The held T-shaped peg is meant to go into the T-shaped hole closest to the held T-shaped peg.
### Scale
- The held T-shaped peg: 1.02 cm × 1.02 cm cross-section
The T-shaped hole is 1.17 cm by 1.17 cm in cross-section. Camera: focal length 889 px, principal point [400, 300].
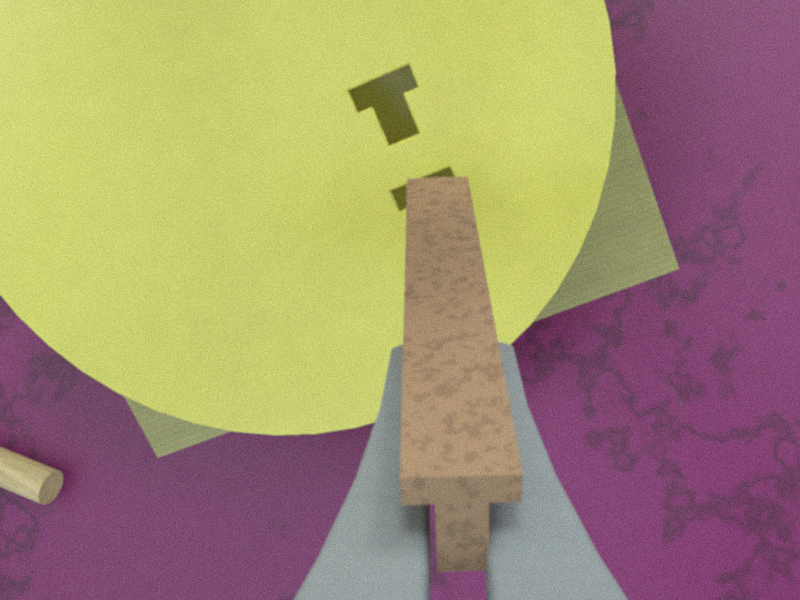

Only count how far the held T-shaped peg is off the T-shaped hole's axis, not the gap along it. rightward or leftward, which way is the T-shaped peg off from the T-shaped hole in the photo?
rightward

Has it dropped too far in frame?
No

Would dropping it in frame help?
Yes

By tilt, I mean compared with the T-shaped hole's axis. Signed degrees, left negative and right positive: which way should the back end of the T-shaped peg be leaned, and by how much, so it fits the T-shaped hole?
-3.2°

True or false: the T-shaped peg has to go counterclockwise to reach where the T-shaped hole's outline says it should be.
True.

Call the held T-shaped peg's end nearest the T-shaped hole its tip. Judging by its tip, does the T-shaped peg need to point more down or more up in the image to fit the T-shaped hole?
down

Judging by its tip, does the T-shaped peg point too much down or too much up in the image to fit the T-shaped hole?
up

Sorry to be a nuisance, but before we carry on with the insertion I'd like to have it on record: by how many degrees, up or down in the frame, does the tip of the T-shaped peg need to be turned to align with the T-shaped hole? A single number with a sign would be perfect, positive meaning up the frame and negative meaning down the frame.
-6.9°
